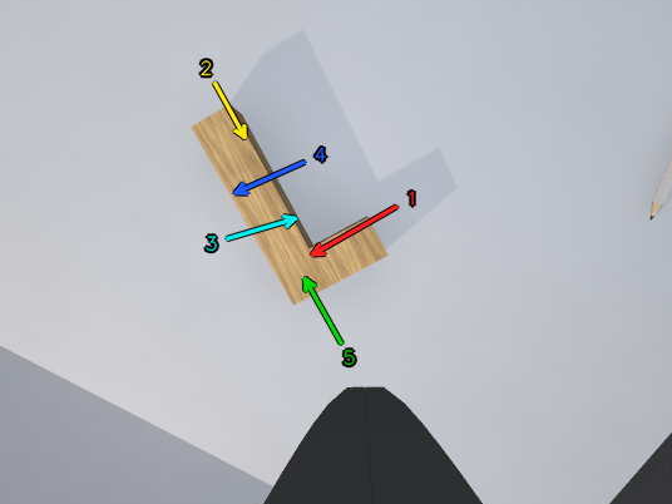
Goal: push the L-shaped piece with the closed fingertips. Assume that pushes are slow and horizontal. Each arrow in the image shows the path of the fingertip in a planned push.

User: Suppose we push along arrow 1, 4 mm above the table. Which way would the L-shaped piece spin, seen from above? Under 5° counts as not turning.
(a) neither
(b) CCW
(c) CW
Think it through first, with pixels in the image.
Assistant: The push goes from (396, 206) to (313, 254).
In the image, it goes mostly left.
The center of mass is at (289, 220).
The push's line passes below the center of mass.
Pushing left, below the center of mass, turns it clockwise.
Answer: c
